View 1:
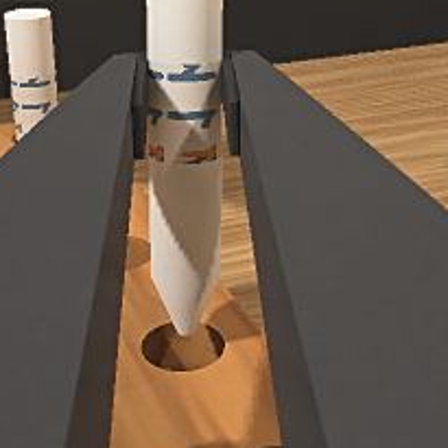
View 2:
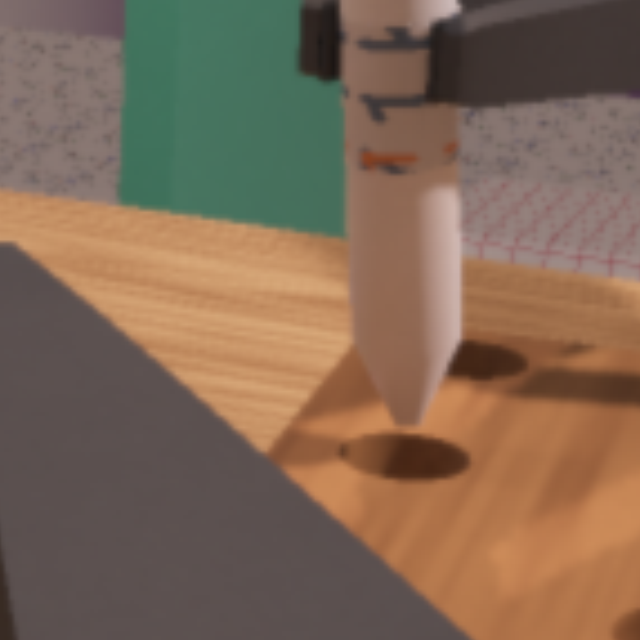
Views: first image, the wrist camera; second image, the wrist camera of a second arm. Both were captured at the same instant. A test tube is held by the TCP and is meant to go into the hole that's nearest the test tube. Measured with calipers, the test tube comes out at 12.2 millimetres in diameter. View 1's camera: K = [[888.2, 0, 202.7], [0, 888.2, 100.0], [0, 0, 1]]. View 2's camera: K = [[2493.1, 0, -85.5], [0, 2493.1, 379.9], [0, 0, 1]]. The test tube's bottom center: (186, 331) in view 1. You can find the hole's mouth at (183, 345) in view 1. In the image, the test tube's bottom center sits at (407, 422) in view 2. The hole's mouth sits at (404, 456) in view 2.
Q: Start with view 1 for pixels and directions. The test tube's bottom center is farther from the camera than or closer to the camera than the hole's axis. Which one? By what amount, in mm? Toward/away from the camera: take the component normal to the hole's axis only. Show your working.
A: View 1: bottom at (186, 331), hole at (183, 345)
View 2: bottom at (407, 422), hole at (404, 456)
Let g be the gap along the axis, d the offset away from view 1's camera, and s the offset to the right in view 1
s ≈ 0.6 mm
In view 1 it looks 2.3 mm out along the axis: 0.81 g + 0.58 d = 2.3
In view 2 it looks 3.9 mm out along the axis: 0.93 g - 0.31 d + 0.2 s = 3.9
Solving: g = 3.7 mm, d = -1.2 mm
So: 1.2 mm closer
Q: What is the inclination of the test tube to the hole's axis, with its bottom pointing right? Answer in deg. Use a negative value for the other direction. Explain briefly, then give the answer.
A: Bottom at (186, 331)
50 mm back along its center line: (184, 51)
If it were straight, that would be at (177, 60)
The difference has a component of 7.9 px right
At about 6.25 px/mm, that's 7.9 / 6.25 = 1.3 mm
Its top leans asin(1.3 / 50) = 1° that way, so its bottom points left
So: -1
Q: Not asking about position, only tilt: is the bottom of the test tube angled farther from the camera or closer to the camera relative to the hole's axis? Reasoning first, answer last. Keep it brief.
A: If it were straight, the test tube would be seen about 55° from end-on
It's seen about 62° from end-on
Its top leans 62 - 55 = 7° farther from the camera, so its bottom points closer to the camera
So: Closer
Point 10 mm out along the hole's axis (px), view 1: (181, 296)
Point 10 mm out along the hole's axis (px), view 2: (410, 374)
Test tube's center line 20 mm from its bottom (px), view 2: (404, 261)
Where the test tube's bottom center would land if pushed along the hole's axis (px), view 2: (405, 452)
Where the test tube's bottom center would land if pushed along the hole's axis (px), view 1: (186, 349)
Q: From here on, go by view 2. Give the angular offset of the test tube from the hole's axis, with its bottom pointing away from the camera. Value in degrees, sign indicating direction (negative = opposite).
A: 5
